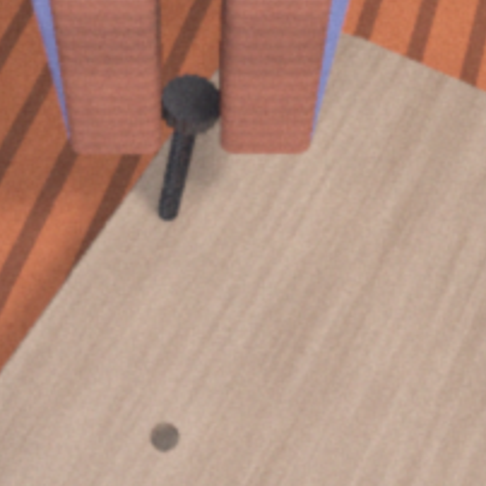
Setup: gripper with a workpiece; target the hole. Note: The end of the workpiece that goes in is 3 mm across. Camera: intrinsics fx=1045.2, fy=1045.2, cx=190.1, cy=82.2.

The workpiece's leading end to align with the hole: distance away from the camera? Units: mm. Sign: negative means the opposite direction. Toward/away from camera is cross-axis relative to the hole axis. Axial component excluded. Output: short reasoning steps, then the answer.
Tip at (167, 212), hole at (164, 436)
Gap along the axis ≈ 0.3 mm
Pushed straight in, it lands at (167, 214)
Its miss has a component of 221.5 px away from the camera
Scale that way ≈ 7.3 px/mm
Offset = 221.5 / 7.3 = 30.3 mm
Answer: -30.3

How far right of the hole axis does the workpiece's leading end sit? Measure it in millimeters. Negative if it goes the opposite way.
1.6
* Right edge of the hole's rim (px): (179, 436)
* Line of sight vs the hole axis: 18°
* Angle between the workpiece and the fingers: 7°
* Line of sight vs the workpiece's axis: 30°
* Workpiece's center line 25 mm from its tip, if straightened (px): (164, 107)
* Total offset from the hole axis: 30.4 mm
